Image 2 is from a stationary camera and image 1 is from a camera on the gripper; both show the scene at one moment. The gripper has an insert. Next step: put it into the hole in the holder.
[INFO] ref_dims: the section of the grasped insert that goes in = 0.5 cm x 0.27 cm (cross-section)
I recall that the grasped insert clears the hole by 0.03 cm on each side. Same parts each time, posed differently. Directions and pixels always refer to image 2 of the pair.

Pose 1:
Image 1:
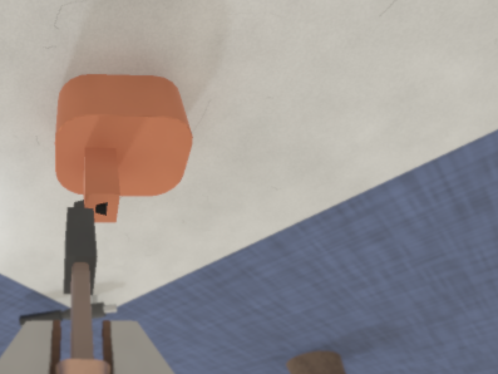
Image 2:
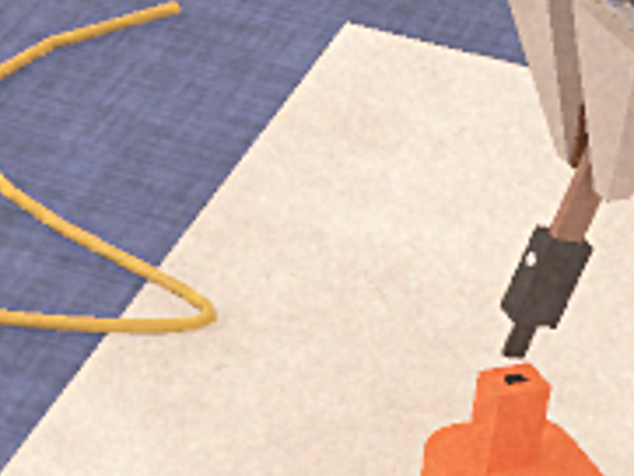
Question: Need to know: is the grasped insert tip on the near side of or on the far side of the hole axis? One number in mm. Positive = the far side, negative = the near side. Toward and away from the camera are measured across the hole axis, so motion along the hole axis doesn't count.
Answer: 6
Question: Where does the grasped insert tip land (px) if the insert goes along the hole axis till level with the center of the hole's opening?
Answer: (509, 360)

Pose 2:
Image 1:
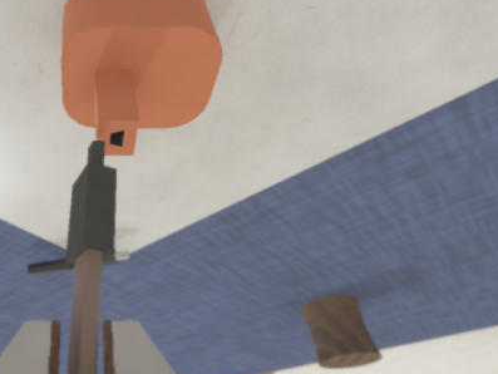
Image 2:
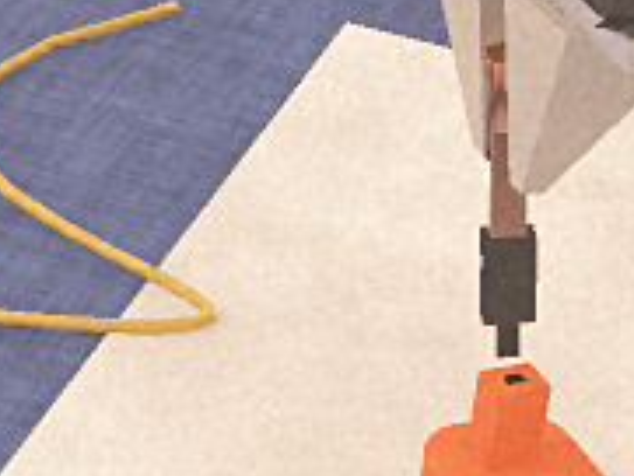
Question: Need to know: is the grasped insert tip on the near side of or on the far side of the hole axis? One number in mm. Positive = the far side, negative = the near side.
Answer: 5
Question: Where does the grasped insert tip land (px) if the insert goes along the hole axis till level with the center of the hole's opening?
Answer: (505, 364)
